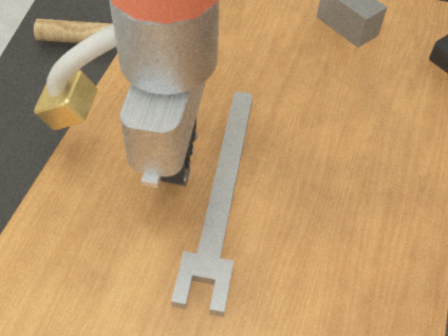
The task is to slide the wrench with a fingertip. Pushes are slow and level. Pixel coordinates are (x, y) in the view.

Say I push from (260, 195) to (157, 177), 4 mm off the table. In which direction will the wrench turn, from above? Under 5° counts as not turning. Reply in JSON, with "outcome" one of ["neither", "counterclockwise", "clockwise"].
{"outcome": "counterclockwise"}
